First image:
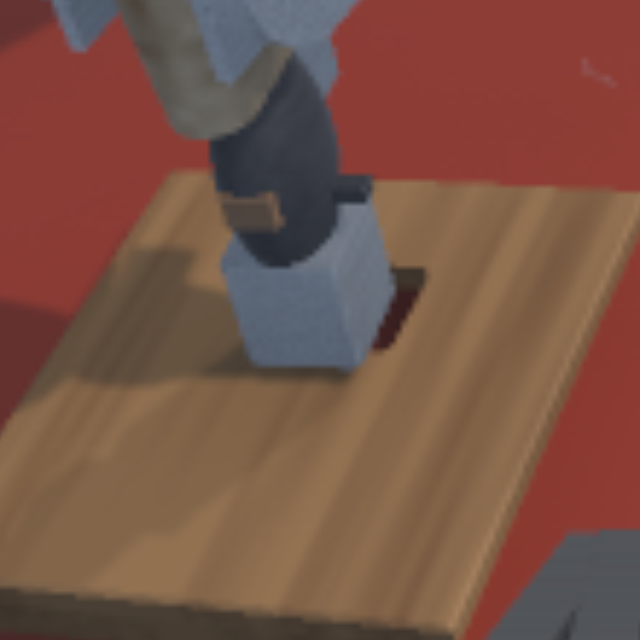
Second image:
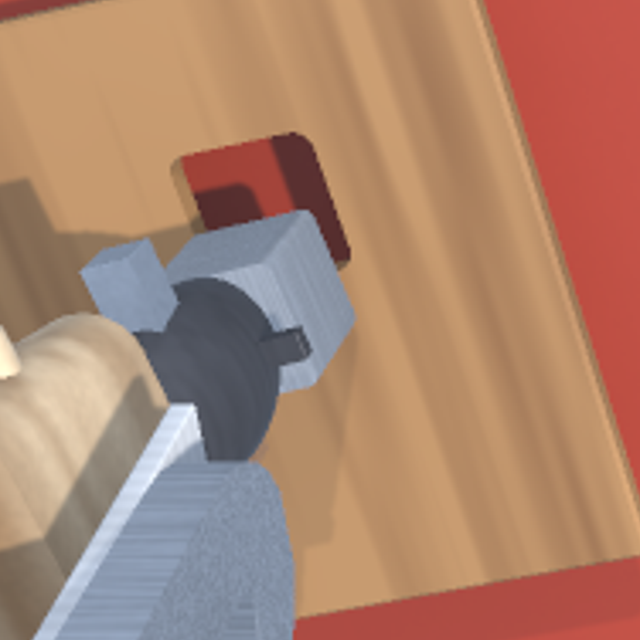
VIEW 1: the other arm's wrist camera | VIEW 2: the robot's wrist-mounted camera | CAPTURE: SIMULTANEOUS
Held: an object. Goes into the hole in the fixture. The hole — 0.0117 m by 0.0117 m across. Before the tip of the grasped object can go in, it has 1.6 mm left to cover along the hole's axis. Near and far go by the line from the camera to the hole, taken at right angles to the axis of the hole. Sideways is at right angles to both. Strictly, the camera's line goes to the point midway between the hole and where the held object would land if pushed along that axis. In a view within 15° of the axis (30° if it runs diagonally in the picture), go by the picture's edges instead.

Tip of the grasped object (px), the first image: [324, 327]
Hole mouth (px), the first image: [347, 306]
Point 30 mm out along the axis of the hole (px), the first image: [276, 5]
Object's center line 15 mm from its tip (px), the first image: [283, 184]
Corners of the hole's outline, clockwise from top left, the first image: [309, 261], [433, 268], [388, 354], [260, 345]
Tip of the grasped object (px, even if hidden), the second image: [275, 278]
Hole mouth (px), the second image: [261, 213]
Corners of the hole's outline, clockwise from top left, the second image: [164, 159], [307, 129], [356, 266], [217, 295]
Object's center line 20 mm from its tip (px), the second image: [181, 401]
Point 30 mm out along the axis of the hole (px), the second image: [101, 380]
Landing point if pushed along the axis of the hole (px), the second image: [282, 270]
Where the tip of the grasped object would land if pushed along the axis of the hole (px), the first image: [327, 342]
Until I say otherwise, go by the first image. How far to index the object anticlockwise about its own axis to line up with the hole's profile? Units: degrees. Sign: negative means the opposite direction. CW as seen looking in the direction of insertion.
-2
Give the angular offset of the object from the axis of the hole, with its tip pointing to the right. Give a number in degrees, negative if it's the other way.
+1
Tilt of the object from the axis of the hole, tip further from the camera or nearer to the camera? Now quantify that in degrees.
2 degrees further
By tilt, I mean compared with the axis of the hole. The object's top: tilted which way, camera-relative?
Toward the camera.
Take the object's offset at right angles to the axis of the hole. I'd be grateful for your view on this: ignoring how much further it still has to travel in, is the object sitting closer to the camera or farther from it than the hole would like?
closer
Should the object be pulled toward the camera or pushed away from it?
pushed
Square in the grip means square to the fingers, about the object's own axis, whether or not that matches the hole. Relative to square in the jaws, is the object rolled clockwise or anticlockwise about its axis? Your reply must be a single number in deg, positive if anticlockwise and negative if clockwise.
+15
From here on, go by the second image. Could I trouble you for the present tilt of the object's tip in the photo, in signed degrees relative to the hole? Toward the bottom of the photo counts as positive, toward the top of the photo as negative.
-2°
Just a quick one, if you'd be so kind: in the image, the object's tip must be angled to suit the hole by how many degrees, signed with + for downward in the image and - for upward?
+2°
